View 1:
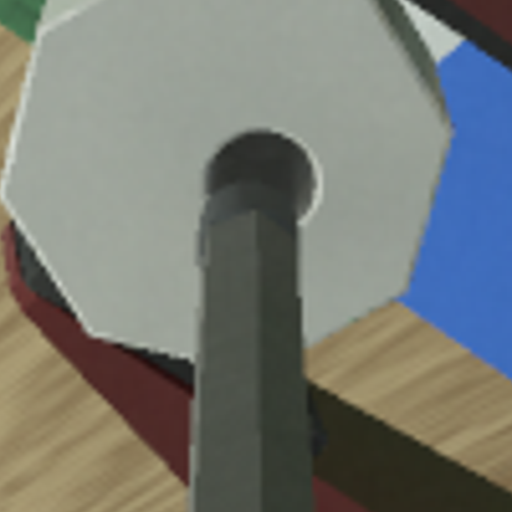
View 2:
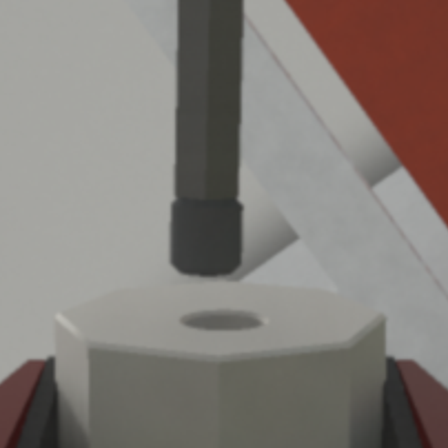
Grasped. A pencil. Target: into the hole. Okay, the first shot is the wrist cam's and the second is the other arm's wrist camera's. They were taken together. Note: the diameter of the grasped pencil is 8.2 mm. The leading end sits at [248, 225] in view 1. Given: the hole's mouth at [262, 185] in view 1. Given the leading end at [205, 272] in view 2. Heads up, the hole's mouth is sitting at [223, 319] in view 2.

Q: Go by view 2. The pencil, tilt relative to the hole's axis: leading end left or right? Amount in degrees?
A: 1 deg left

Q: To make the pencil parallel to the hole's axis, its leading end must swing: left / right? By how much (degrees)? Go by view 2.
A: 1 deg right

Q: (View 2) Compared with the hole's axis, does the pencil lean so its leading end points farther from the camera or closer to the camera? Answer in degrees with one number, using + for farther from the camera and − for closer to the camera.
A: -1

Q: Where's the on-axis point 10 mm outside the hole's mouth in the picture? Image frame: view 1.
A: [262, 223]

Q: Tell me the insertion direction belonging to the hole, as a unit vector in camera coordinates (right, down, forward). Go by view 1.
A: [0.00, -0.28, 0.96]

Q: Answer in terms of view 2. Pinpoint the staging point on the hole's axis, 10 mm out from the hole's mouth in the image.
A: [223, 233]

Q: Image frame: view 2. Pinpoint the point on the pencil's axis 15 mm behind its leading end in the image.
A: [208, 139]

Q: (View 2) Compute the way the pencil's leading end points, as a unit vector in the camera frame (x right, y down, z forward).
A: [-0.02, 0.99, 0.10]

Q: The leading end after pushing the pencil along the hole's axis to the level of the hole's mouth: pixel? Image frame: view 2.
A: [205, 320]

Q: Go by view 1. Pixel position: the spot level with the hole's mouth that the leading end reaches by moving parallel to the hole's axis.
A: [248, 204]
